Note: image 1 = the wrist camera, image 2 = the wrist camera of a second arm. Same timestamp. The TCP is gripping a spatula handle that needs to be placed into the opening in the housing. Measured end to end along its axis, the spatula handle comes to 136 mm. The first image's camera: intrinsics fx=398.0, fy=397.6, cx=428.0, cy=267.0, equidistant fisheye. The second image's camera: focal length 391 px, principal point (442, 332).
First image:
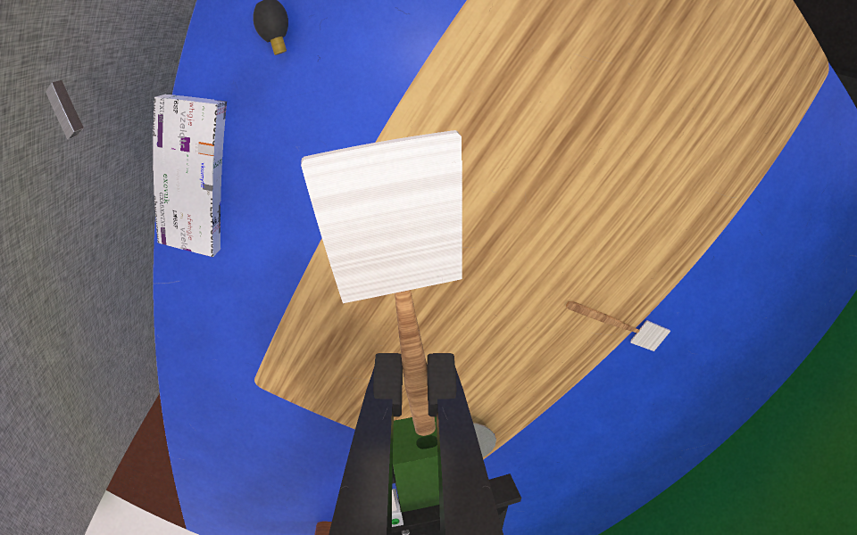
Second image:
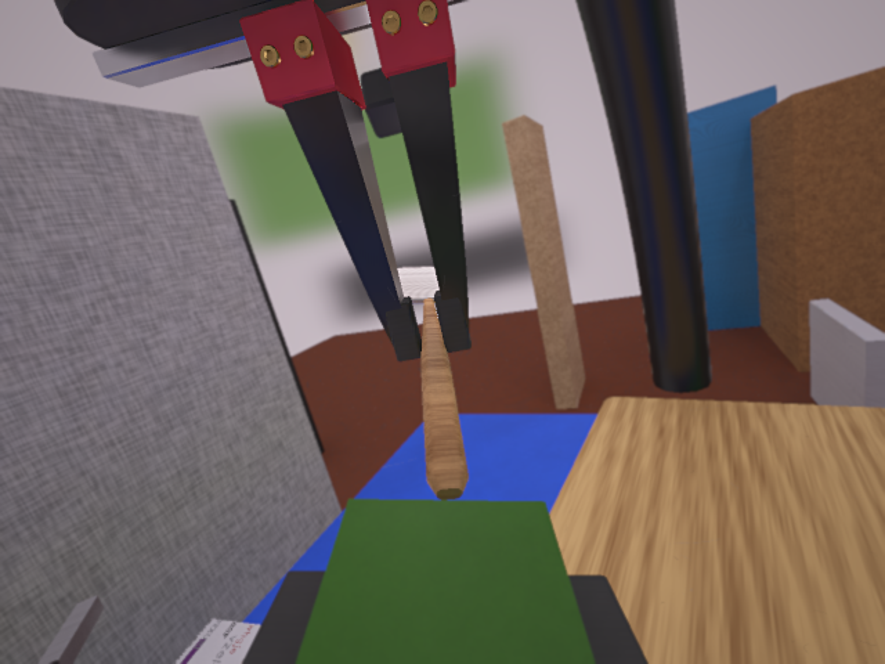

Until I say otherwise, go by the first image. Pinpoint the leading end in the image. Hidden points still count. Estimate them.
(426, 432)
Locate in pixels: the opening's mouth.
(427, 442)
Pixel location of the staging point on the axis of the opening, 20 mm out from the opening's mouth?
(427, 420)
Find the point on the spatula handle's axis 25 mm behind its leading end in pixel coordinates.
(422, 409)
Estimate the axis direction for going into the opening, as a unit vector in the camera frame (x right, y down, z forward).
[0.00, 0.81, 0.59]
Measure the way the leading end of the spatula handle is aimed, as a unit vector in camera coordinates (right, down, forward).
[0.06, 0.70, 0.71]
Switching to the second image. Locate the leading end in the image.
(449, 494)
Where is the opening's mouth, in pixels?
(452, 537)
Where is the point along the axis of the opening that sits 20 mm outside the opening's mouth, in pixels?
(452, 462)
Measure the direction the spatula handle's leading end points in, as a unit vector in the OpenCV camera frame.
[0.08, 0.47, -0.88]
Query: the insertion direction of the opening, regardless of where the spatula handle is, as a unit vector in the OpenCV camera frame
[-0.02, 0.34, -0.94]
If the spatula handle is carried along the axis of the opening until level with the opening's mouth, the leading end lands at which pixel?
(449, 536)
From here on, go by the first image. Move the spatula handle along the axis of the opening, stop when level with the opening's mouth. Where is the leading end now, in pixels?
(426, 442)
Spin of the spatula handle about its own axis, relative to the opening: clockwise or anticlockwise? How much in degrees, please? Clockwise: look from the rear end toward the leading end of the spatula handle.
1.0 degrees clockwise
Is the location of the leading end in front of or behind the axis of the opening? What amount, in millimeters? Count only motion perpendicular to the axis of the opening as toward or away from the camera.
0.3 mm in front
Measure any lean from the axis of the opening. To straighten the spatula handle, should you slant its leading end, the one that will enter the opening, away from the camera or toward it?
toward
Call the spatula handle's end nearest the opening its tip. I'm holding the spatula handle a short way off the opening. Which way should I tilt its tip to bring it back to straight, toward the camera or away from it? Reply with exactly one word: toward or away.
toward
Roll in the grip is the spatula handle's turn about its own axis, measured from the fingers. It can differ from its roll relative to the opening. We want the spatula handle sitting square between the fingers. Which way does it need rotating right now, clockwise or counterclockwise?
It needs rotating clockwise, by 11.6°.
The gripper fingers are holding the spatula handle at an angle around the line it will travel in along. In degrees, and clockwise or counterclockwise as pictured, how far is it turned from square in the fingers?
11.6 degrees, counterclockwise
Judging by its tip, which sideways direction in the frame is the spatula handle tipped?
Right
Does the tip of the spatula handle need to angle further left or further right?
Further left
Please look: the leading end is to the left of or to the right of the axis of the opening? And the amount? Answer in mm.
0.5 mm left
